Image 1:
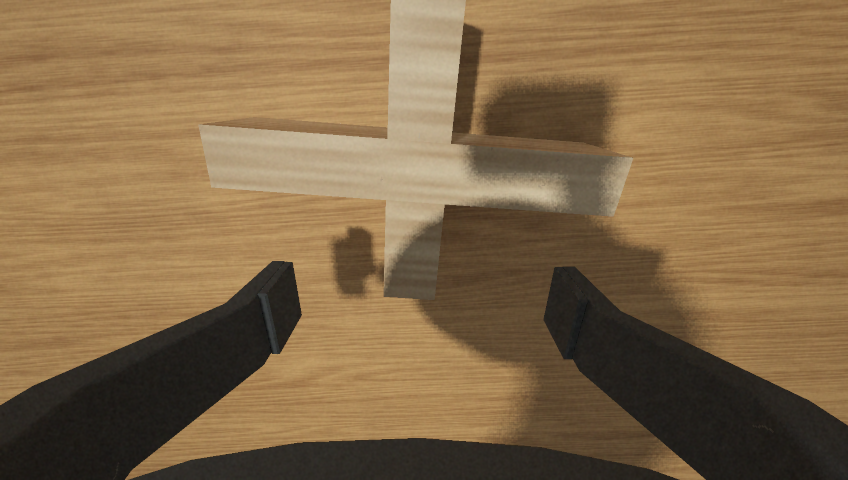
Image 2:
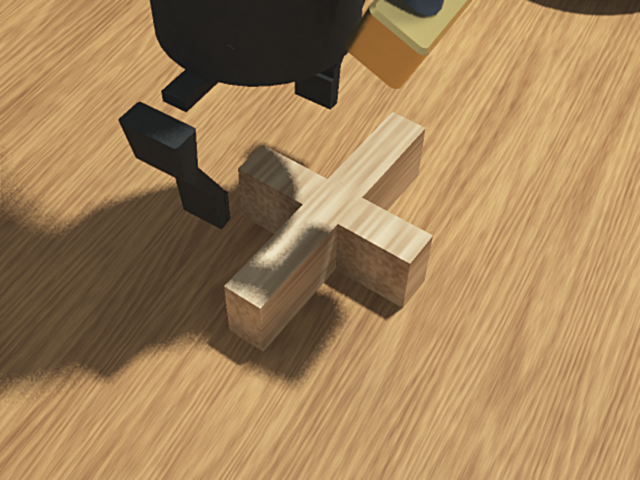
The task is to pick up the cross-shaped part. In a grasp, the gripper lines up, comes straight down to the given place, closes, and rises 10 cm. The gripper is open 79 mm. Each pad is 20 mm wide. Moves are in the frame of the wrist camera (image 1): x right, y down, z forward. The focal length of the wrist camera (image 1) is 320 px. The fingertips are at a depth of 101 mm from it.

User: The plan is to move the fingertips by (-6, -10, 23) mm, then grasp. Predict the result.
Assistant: It's held firmly, and lifts cleanly.
